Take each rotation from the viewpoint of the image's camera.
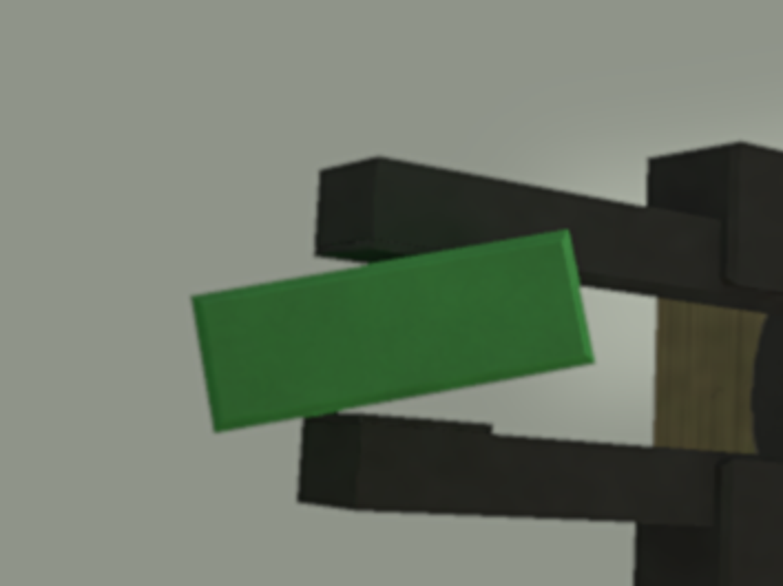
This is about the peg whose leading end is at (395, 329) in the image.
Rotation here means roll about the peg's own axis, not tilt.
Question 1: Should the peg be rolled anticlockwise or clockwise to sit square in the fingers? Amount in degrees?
14° clockwise
